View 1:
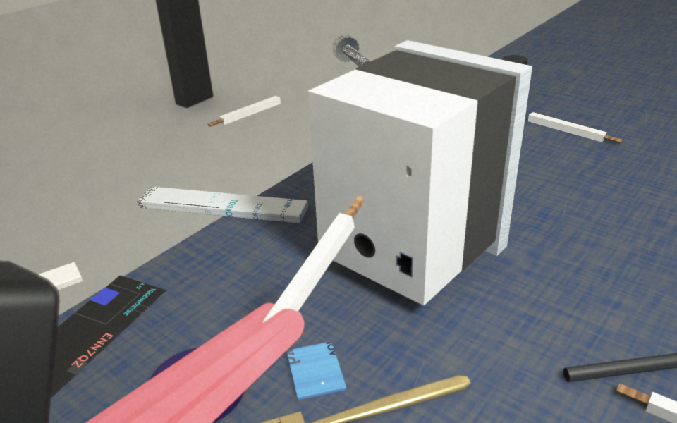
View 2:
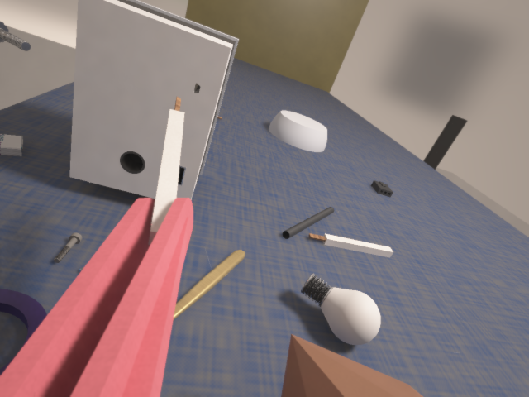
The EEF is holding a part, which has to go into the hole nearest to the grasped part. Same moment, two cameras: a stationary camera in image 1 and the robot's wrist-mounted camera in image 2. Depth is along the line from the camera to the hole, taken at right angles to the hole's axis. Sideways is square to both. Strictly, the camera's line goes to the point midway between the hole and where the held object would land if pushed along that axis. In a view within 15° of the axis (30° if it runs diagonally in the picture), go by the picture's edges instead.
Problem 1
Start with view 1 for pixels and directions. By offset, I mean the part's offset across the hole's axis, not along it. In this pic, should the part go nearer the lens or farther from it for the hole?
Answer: Nearer
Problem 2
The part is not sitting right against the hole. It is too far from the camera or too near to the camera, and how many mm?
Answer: Too far from the camera, by 4.8 mm.
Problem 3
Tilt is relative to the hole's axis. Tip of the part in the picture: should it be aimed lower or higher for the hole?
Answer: lower
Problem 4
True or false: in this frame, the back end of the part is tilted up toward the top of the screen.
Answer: False
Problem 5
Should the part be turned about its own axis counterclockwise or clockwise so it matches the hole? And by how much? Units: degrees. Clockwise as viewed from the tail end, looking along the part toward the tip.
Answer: 0°
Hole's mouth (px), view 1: (408, 171)
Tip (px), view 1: (361, 199)
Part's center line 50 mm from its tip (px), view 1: (305, 280)
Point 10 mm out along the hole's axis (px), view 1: (396, 180)
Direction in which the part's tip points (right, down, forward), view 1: [0.49, -0.69, 0.53]
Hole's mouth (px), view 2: (197, 88)
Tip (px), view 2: (178, 101)
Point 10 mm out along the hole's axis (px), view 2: (194, 92)
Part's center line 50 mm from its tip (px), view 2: (169, 171)
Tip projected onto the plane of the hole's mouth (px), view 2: (188, 90)
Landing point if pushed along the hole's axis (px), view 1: (401, 172)
